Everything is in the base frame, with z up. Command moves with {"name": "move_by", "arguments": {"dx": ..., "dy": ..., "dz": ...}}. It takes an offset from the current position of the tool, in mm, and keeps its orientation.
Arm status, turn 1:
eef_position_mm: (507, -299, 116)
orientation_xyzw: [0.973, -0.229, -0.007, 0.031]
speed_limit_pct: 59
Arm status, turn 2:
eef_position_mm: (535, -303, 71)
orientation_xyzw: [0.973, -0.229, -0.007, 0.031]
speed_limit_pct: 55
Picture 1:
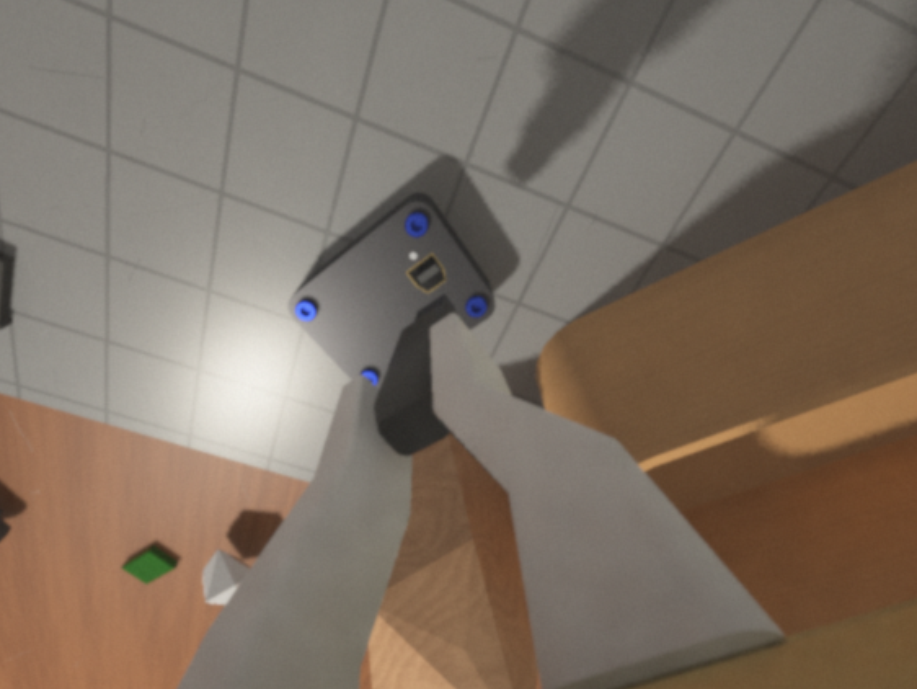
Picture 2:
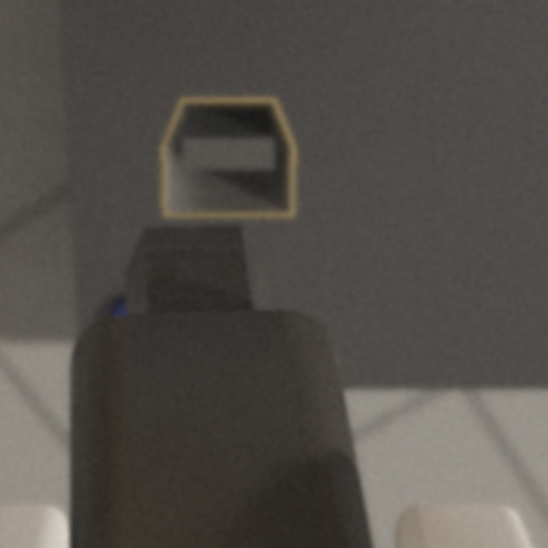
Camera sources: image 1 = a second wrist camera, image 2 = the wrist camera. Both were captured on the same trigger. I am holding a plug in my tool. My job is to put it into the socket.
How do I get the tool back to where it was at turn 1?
{"name": "move_by", "arguments": {"dx": -28, "dy": 4, "dz": 45}}

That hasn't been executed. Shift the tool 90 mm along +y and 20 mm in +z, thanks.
{"name": "move_by", "arguments": {"dx": 0, "dy": 90, "dz": 20}}
